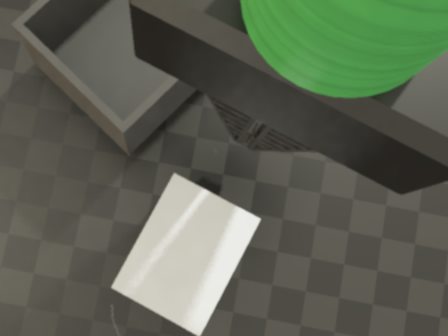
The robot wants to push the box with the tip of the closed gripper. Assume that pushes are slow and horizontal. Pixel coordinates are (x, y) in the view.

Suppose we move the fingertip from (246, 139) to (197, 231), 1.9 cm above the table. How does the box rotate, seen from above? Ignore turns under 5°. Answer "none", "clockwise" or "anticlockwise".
none
